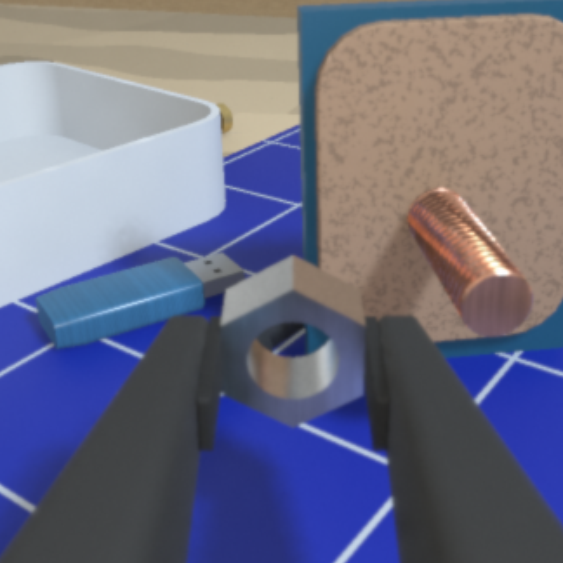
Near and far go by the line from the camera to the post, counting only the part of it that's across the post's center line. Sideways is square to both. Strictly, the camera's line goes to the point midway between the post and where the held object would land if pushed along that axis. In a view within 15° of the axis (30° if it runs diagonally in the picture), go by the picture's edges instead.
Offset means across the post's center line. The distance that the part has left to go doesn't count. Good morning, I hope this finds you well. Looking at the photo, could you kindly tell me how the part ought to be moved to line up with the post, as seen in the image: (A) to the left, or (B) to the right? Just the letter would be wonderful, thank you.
B
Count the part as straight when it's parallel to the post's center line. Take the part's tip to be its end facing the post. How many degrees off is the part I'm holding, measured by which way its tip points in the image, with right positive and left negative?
6°
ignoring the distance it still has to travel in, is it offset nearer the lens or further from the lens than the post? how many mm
nearer the lens, 14 mm
